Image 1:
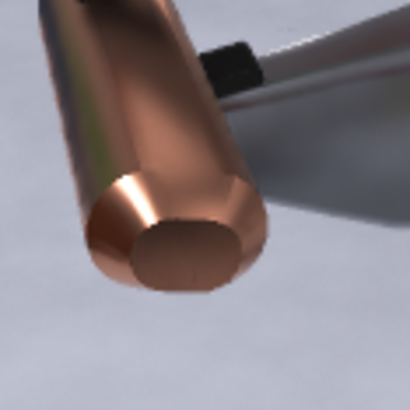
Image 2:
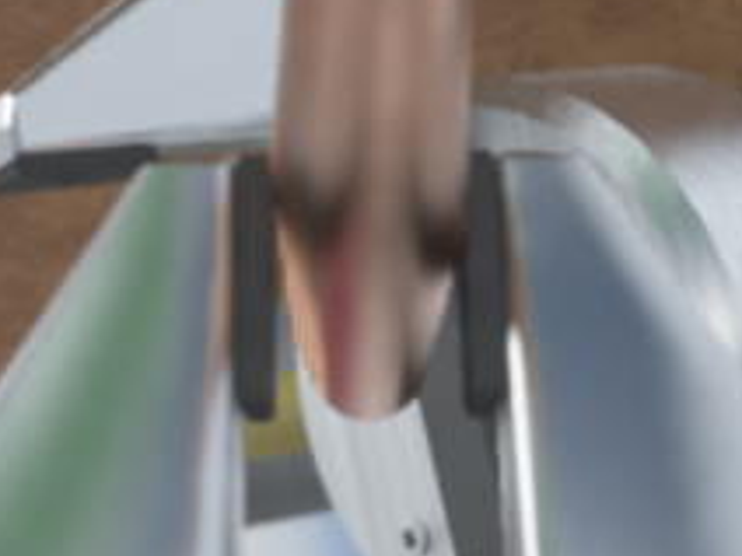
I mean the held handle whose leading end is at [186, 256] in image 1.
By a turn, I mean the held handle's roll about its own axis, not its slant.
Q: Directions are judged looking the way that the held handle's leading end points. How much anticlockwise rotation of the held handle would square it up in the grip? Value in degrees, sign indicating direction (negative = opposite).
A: -24
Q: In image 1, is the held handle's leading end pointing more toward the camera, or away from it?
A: Toward
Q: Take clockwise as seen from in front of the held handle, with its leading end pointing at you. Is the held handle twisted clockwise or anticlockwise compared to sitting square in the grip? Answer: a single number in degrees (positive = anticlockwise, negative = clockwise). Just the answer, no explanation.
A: -24
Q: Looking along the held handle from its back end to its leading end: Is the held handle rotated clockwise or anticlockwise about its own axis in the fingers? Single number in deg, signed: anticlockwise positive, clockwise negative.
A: +24
